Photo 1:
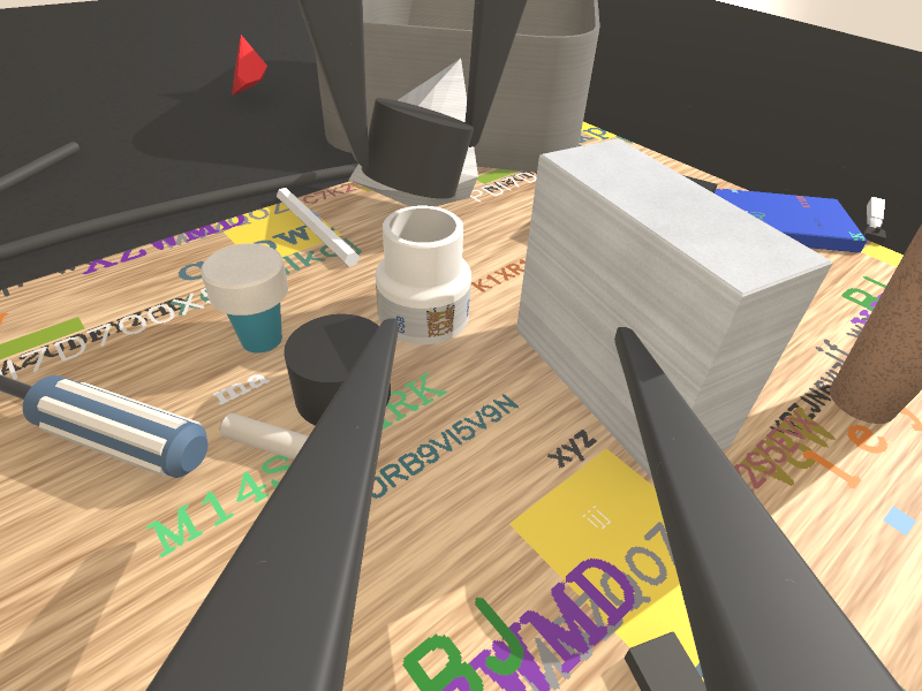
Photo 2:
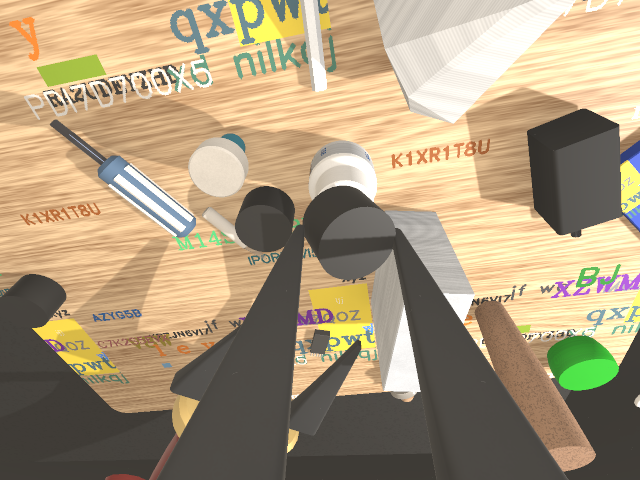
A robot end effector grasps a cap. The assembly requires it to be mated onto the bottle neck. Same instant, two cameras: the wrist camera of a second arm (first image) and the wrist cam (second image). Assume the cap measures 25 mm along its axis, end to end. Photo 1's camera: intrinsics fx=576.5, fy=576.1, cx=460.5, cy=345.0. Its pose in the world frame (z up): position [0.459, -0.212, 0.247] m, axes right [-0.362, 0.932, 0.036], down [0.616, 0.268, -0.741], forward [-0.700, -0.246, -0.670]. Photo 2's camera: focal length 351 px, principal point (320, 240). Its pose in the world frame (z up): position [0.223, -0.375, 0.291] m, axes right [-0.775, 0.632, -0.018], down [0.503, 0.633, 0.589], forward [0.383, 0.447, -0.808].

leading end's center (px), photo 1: (408, 181)
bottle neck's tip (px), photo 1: (423, 224)
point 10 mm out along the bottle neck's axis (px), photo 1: (422, 201)
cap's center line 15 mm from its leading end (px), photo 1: (418, 141)
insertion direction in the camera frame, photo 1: [-0.04, 0.74, 0.67]
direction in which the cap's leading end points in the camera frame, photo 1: [-0.28, 0.85, 0.44]
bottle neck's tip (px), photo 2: (344, 207)
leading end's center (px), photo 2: (337, 220)
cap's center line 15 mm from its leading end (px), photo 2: (349, 234)
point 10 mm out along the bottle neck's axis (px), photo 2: (345, 218)
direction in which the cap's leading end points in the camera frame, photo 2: [-0.32, -0.48, 0.82]
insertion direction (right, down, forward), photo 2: [0.02, -0.59, 0.81]
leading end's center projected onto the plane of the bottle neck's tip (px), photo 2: (336, 202)
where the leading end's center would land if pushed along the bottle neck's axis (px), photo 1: (410, 223)
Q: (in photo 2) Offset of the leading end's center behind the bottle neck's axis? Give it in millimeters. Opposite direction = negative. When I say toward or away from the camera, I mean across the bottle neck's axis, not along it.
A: -3.7
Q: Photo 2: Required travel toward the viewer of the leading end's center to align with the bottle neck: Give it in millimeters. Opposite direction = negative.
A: -3.7
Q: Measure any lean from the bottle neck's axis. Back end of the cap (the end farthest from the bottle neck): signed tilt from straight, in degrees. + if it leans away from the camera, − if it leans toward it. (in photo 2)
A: -4.0°
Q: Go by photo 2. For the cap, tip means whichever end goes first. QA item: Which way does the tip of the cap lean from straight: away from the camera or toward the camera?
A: The tip leans 4.0° away from the camera.
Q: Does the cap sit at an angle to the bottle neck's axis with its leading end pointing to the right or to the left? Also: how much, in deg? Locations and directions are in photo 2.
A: left, 19.8°
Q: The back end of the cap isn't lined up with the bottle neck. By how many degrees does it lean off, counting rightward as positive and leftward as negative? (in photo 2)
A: +19.8°
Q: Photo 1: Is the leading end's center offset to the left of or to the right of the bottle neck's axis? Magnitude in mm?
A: left, 5.1 mm
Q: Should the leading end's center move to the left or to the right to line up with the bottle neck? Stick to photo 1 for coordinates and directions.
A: right
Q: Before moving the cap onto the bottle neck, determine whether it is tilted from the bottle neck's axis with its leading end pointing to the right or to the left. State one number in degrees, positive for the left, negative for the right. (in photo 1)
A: +14.9
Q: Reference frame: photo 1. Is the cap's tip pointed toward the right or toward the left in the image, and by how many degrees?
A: Toward the left, 14.9°
